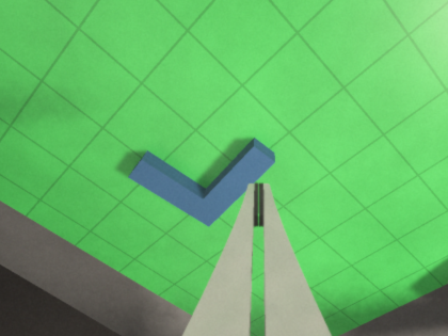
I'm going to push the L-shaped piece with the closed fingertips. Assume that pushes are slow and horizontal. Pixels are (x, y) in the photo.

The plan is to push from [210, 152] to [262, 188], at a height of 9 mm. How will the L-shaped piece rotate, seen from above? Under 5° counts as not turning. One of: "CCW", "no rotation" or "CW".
CW
